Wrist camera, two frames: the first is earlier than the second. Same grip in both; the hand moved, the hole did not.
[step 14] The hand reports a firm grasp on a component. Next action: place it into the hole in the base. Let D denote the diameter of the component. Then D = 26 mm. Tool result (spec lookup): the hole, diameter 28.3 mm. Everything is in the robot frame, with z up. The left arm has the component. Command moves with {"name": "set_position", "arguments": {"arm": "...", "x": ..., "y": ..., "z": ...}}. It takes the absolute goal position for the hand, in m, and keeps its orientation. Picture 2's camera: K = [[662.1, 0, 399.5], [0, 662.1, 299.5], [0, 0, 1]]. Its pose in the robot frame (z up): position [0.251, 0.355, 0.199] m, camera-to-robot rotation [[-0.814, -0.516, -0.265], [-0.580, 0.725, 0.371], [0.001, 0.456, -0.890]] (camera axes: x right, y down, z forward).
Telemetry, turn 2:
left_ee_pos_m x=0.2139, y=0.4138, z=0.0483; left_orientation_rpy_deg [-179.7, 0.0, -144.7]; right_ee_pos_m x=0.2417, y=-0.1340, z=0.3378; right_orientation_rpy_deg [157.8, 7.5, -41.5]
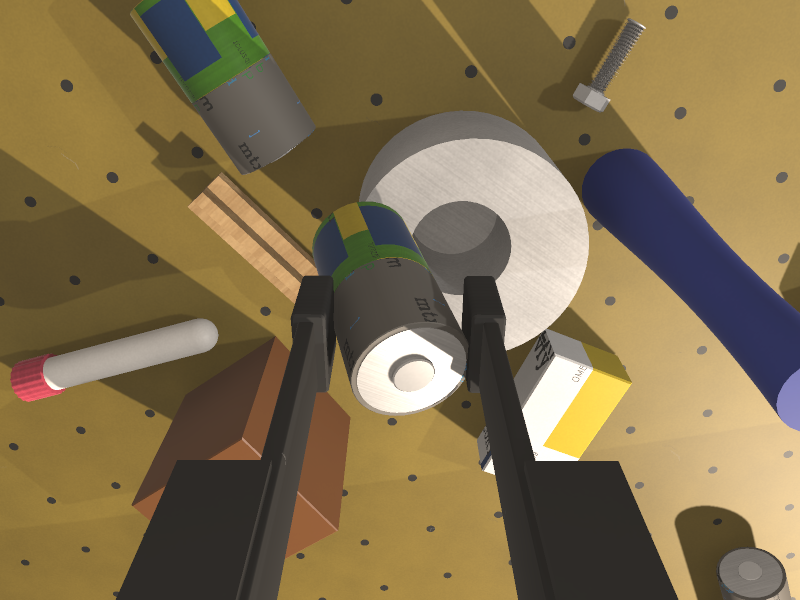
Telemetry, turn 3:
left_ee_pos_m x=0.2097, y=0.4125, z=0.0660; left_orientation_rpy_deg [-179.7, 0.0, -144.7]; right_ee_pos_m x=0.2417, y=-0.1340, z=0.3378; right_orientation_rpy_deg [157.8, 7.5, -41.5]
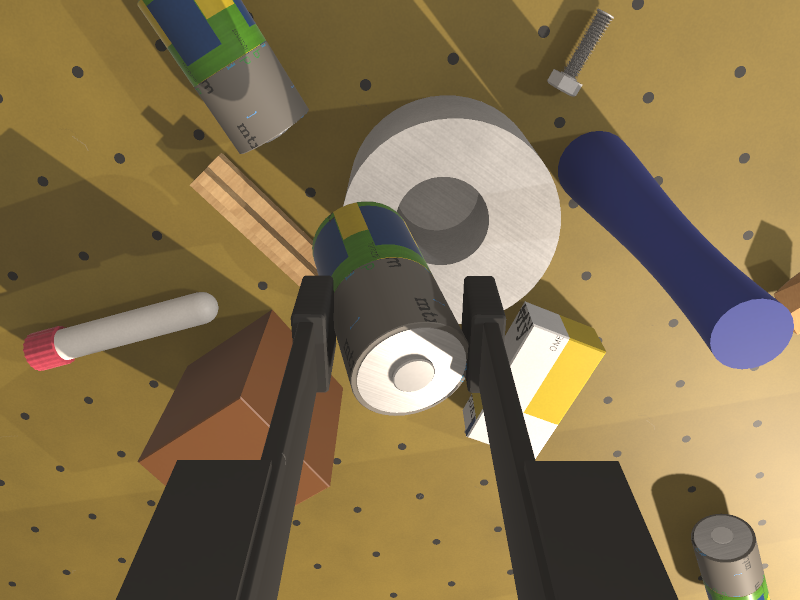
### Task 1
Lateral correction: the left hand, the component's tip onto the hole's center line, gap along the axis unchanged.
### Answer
{"name": "set_position", "arguments": {"arm": "left", "x": 0.1889, "y": 0.4020, "z": 0.0660}}
